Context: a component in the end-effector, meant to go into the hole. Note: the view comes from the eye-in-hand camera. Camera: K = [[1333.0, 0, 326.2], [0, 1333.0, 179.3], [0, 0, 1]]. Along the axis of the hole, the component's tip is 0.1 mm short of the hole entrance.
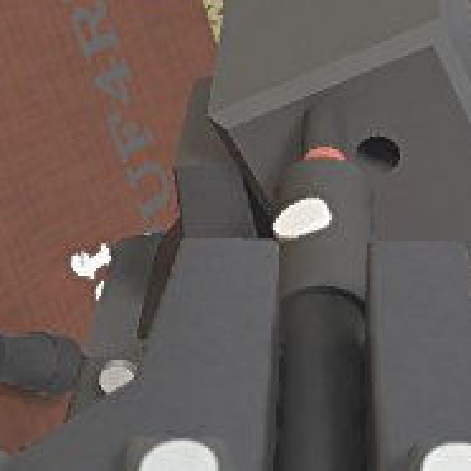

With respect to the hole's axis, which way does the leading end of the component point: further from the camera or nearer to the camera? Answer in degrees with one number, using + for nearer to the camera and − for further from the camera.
0
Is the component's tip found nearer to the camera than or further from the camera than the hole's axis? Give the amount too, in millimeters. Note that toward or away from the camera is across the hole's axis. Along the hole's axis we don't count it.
Nearer, 5.1 mm
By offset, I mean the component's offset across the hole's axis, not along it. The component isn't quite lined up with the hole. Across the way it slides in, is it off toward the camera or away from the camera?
toward
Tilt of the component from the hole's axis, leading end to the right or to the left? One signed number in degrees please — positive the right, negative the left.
0
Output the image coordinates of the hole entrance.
(377, 155)
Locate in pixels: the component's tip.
(324, 116)
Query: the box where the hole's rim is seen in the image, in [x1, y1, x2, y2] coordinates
[354, 136, 400, 174]
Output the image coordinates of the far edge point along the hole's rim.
(377, 174)
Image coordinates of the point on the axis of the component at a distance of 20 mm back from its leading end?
(323, 225)
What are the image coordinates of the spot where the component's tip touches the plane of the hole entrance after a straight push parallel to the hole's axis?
(324, 115)
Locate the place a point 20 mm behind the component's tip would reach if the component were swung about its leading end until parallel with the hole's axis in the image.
(323, 225)
